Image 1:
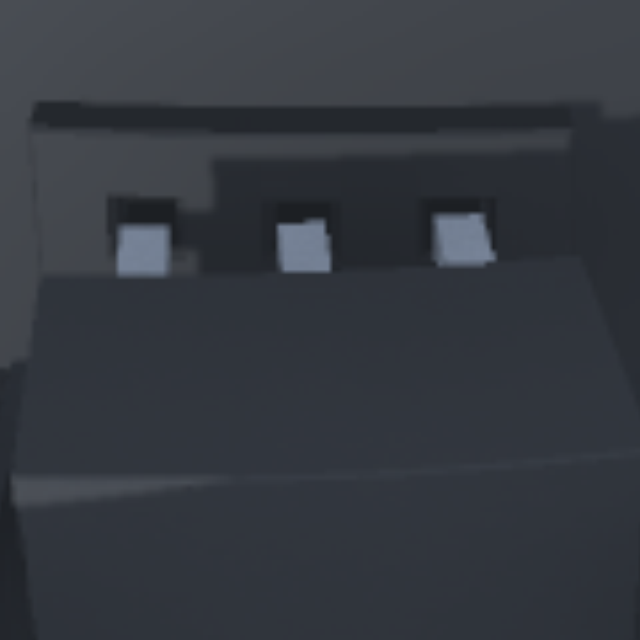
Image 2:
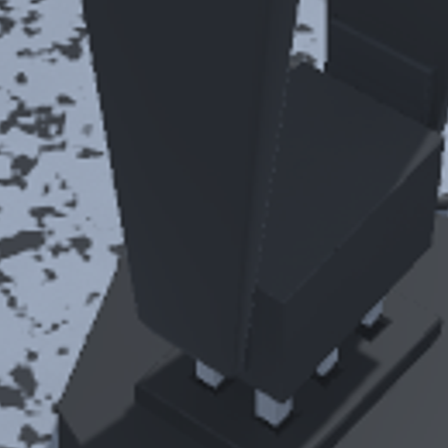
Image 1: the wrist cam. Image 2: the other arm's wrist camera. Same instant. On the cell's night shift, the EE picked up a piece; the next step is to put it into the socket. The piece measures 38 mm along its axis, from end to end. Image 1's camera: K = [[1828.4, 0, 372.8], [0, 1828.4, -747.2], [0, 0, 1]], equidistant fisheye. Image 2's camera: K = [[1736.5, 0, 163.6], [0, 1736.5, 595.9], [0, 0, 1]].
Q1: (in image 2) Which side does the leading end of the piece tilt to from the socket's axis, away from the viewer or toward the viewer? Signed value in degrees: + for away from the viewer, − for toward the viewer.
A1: 4
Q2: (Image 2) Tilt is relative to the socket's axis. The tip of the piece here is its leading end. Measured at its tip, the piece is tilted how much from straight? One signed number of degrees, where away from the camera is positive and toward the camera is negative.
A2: +4°
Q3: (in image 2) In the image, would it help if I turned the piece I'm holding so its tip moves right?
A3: No
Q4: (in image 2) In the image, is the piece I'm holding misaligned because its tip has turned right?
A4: Yes
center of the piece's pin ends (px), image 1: [303, 304]
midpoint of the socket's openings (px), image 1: [302, 293]
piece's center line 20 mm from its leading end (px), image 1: [319, 454]
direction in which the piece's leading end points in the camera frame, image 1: [-0.09, -0.01, 1.00]
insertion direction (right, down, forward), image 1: [-0.01, -0.01, 1.00]
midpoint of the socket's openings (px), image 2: [291, 349]
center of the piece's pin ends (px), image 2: [290, 343]
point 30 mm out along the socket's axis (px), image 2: [303, 211]
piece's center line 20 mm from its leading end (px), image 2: [292, 260]
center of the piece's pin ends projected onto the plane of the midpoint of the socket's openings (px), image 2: [289, 348]
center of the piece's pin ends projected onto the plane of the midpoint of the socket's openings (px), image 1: [303, 296]
